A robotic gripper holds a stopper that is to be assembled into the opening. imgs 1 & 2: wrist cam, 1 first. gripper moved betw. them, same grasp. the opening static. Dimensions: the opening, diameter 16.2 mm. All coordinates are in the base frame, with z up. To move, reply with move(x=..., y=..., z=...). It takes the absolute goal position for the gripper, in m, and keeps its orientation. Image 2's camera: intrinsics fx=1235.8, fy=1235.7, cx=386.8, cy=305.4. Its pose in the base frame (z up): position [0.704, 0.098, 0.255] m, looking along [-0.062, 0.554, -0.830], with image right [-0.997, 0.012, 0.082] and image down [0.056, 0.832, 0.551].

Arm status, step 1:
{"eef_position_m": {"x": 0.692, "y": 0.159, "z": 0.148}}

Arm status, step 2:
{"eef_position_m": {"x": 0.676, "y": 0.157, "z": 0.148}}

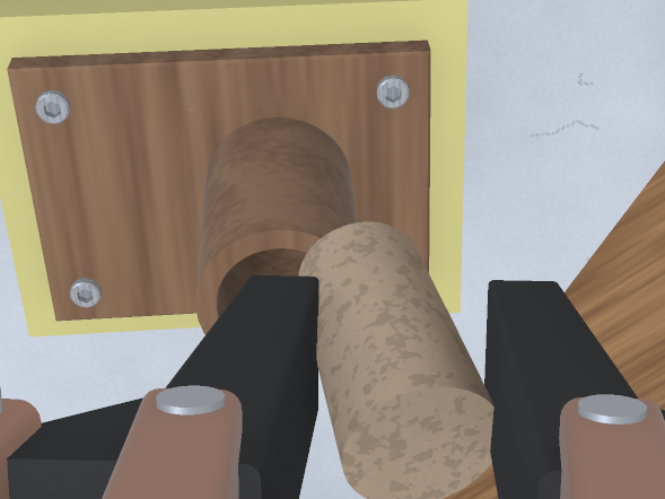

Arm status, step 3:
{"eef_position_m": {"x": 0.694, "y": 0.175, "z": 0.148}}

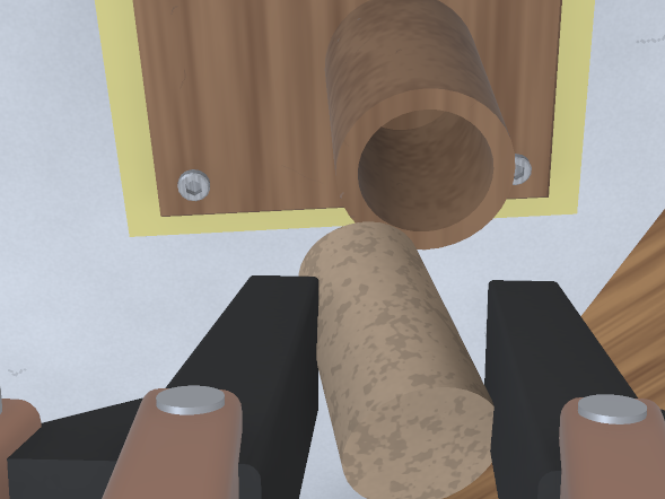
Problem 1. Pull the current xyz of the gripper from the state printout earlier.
{"x": 0.694, "y": 0.175, "z": 0.148}

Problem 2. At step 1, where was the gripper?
{"x": 0.692, "y": 0.159, "z": 0.148}
